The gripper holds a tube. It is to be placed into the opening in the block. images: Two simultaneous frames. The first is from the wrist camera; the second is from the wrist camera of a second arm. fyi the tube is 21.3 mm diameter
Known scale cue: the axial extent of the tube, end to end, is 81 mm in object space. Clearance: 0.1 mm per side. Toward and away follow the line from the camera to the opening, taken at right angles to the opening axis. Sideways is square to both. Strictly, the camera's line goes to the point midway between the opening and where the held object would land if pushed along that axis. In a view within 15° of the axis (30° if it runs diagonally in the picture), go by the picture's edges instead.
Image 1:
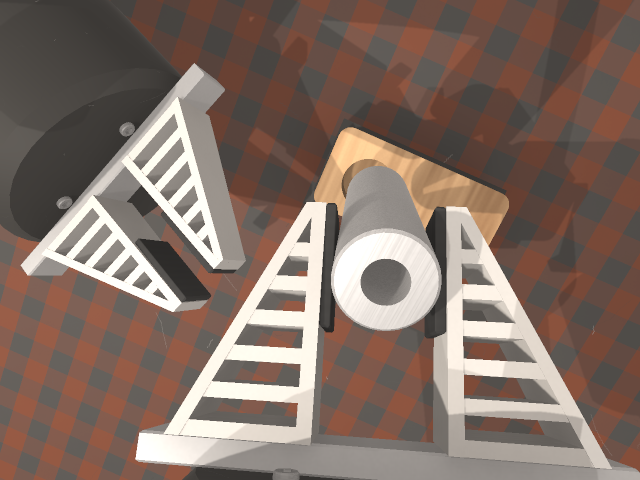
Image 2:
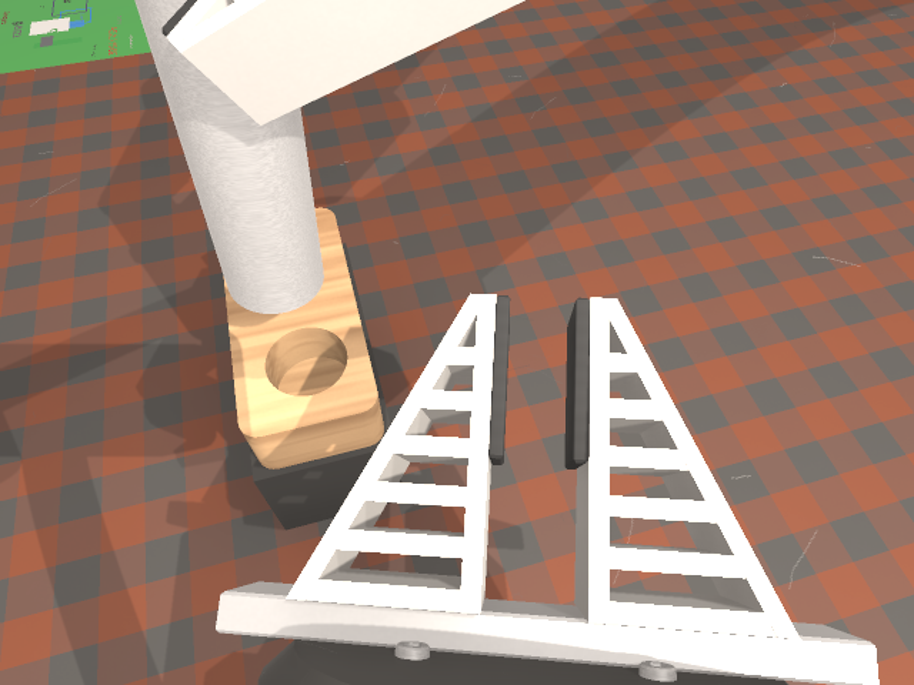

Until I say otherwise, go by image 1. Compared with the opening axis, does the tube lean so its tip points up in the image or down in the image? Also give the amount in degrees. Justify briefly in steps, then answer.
Tip at (377, 196)
50 mm back along its center line: (381, 236)
If it were straight, that would be at (380, 221)
The difference has a component of 15.4 px down in the image
At about 3.91 px/mm, that's 15.4 / 3.91 = 3.9 mm
Its rear end leans asin(3.9 / 50) = 4° that way, so its tip points up in the image
Answer: 4 deg up
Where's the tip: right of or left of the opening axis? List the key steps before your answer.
Tip at (377, 196), opening at (367, 185)
Gap along the axis ≈ 30.2 mm
Pushed straight in, it lands at (375, 186)
Its miss has a component of 8.2 px right
Scale that way ≈ 2.45 px/mm
Offset = 8.2 / 2.45 = 3.3 mm
Answer: Right
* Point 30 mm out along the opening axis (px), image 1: (367, 194)
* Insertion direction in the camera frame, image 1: [0.10, -0.21, 0.97]
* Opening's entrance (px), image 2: (306, 360)
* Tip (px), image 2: (276, 277)
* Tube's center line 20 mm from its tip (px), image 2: (260, 210)
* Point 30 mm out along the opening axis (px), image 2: (281, 288)
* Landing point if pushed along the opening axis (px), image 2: (301, 351)
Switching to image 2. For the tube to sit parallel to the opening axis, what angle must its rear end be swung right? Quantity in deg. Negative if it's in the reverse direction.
-4
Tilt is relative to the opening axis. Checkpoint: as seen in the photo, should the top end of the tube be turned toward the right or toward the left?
left
